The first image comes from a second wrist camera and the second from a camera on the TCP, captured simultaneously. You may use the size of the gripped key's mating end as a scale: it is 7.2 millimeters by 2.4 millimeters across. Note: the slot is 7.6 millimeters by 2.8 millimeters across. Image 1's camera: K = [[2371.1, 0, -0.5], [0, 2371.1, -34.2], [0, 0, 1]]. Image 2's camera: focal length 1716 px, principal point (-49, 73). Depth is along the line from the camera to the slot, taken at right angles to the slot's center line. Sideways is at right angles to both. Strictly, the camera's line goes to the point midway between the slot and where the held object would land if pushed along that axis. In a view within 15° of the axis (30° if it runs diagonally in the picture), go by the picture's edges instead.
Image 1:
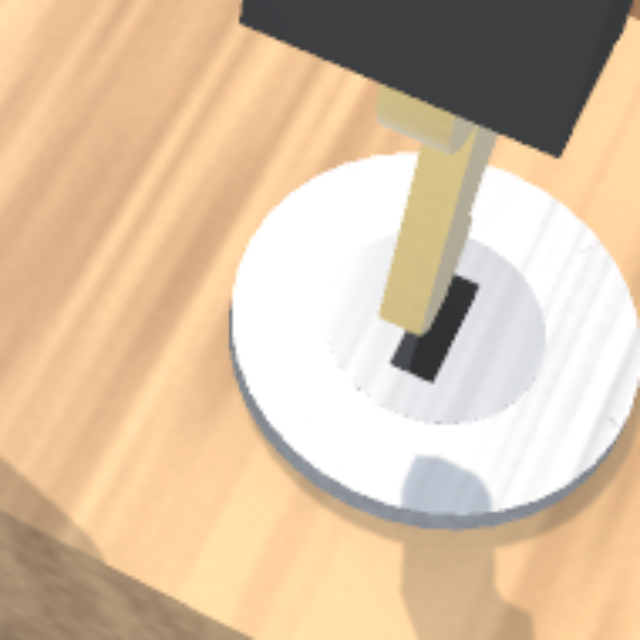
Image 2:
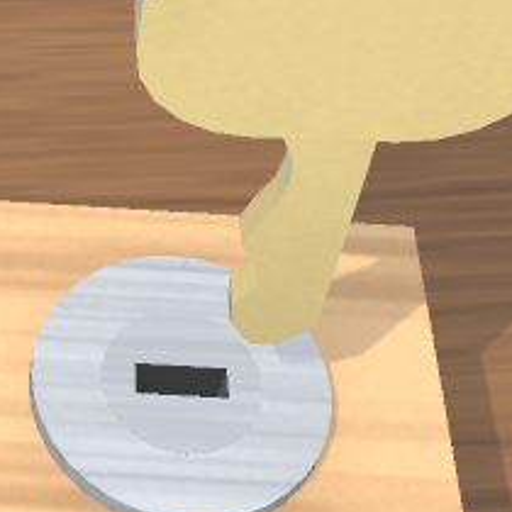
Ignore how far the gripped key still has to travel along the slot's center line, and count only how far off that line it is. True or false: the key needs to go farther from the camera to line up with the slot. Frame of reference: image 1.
True
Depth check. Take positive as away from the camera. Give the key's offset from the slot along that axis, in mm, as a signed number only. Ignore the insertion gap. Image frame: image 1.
-5
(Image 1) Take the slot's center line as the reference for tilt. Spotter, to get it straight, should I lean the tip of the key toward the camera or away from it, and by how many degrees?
Away from the camera, 3°
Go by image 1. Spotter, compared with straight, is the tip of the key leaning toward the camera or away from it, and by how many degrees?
Toward the camera, 3°
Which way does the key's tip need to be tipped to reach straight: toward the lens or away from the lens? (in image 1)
Away from the lens, by 3°.
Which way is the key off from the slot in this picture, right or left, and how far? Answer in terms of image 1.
Left, 1 mm
